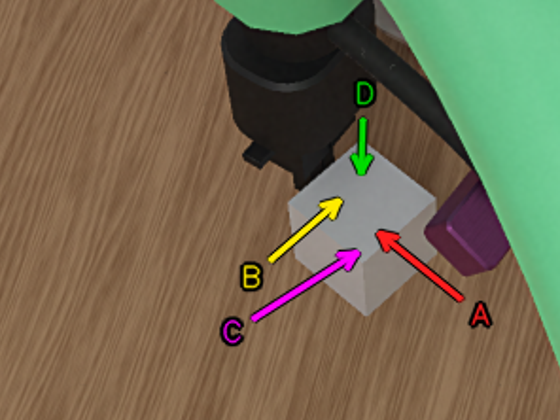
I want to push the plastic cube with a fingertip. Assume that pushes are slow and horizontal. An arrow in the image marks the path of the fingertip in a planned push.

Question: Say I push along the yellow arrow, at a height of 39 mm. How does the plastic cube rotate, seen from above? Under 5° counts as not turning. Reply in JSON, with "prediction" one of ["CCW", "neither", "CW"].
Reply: {"prediction": "CW"}
